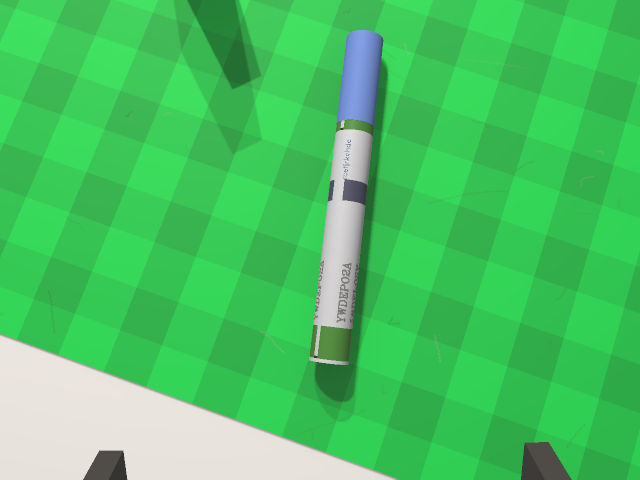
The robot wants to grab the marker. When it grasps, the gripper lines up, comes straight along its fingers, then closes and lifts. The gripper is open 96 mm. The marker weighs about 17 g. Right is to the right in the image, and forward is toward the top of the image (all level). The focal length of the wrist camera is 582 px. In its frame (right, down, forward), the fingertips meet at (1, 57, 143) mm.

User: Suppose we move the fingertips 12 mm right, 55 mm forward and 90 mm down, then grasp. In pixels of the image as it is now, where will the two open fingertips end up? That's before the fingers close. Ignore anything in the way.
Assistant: (235, 278) and (468, 273)

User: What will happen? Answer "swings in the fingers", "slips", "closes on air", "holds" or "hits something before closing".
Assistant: holds

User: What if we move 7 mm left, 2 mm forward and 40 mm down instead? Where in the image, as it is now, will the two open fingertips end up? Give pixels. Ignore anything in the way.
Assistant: (149, 436) and (455, 430)
